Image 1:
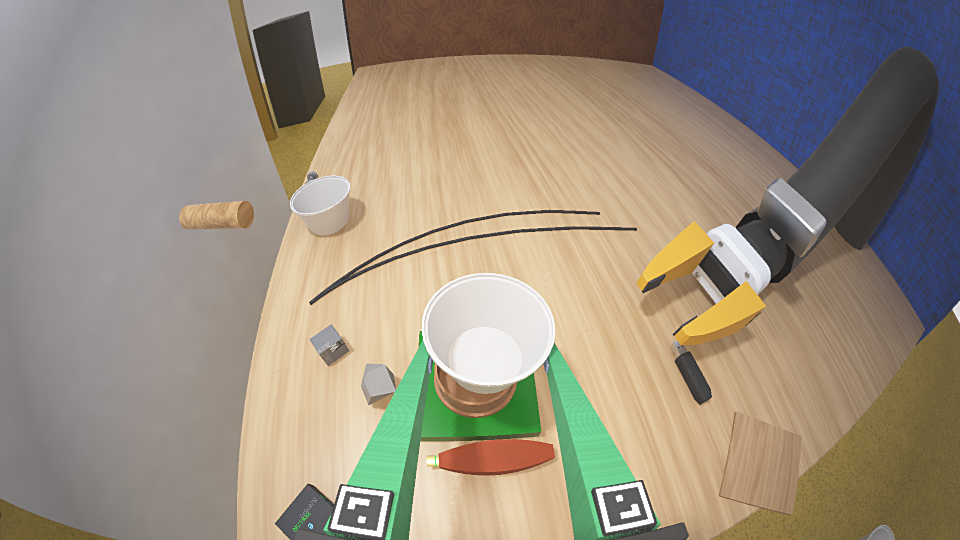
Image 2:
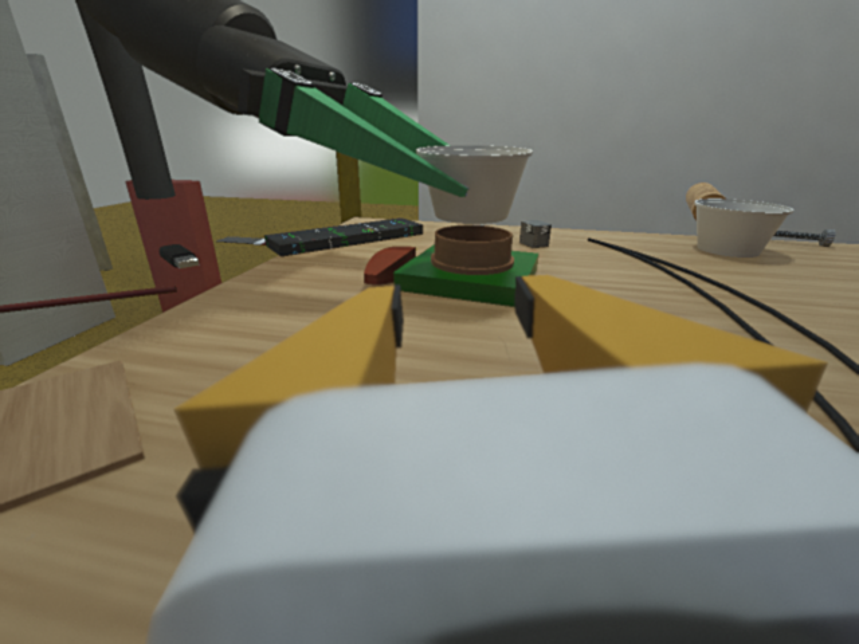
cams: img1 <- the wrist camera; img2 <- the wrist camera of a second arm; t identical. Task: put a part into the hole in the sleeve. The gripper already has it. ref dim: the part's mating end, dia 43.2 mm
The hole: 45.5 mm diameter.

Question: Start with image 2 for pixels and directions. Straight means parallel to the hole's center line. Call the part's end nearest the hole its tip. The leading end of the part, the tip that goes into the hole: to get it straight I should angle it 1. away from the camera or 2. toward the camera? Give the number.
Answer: 2

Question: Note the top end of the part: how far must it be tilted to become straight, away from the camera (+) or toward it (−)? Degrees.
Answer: 2°

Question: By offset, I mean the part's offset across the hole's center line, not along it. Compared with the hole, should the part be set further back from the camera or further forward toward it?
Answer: Further back

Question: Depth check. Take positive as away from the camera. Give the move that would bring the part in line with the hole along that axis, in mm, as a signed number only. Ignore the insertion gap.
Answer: +5.3

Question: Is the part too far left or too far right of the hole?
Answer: left

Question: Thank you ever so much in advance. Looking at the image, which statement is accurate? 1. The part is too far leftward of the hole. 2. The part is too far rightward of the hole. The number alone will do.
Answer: 1
